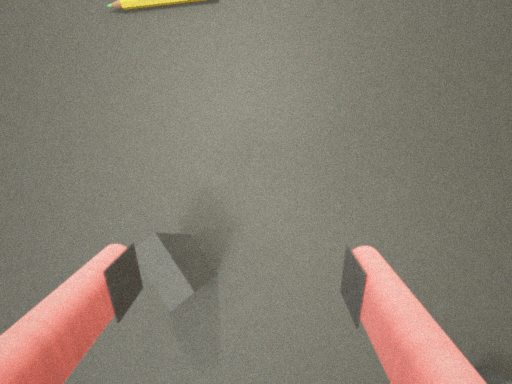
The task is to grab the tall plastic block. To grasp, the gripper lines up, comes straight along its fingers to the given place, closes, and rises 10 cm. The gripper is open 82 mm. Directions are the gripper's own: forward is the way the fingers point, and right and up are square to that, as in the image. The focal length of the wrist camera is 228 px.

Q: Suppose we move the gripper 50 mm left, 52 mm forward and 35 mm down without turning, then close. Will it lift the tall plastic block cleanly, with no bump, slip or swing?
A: Yes

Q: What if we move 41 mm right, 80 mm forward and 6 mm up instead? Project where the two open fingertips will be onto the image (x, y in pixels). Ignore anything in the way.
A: (250, 190) and (365, 190)

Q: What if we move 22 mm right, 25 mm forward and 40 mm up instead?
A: (200, 157) and (385, 156)
